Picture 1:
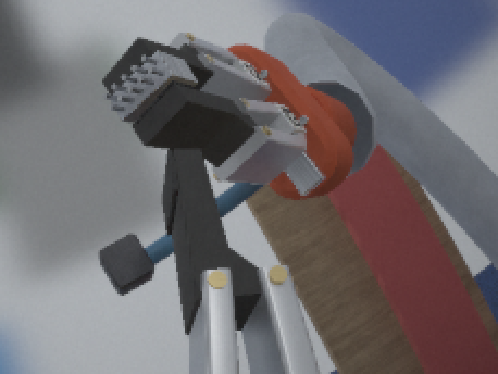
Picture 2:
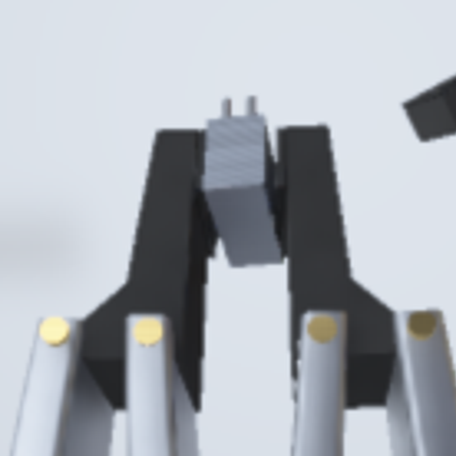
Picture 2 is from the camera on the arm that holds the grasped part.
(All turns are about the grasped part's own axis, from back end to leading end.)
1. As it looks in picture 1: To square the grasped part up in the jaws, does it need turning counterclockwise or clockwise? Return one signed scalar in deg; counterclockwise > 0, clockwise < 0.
6
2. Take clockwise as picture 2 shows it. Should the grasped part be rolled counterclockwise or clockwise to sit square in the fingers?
clockwise
